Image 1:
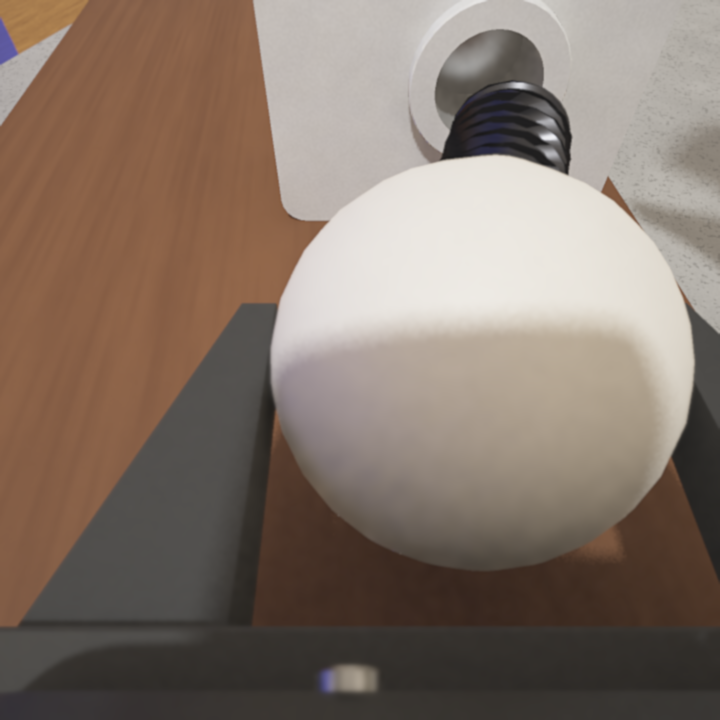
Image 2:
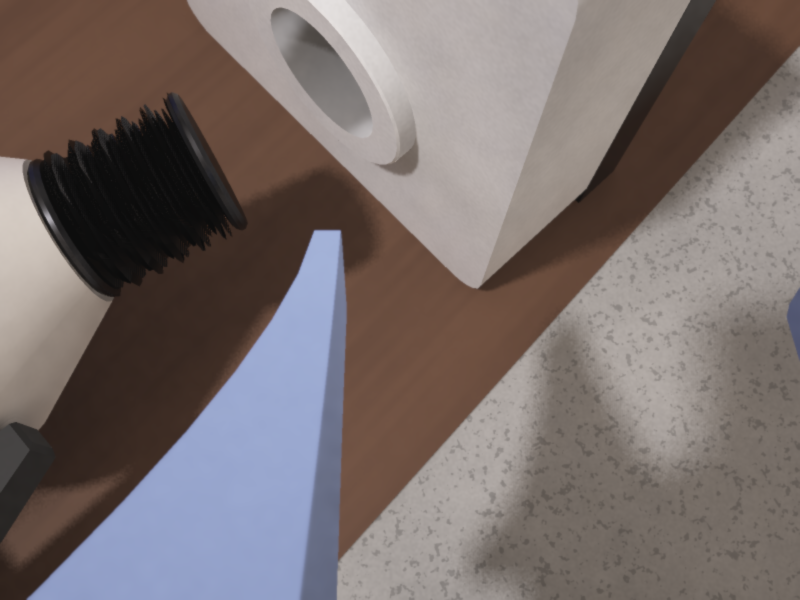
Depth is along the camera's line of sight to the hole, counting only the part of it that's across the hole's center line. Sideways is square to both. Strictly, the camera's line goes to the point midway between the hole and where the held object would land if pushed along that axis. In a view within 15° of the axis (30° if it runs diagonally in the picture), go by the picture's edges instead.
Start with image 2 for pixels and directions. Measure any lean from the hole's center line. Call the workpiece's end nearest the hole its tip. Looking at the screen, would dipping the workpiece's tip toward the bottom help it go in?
No
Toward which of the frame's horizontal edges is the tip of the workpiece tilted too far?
Toward the bottom edge
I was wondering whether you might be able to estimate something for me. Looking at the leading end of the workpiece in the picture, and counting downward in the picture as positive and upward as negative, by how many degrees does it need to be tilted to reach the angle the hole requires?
-11.3°
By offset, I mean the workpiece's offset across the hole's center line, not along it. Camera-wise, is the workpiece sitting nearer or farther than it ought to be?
nearer
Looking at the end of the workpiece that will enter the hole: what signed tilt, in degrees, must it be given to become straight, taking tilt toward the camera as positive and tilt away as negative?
-11.5°
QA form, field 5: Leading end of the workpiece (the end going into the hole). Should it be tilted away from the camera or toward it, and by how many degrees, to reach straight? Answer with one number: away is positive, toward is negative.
11.5°
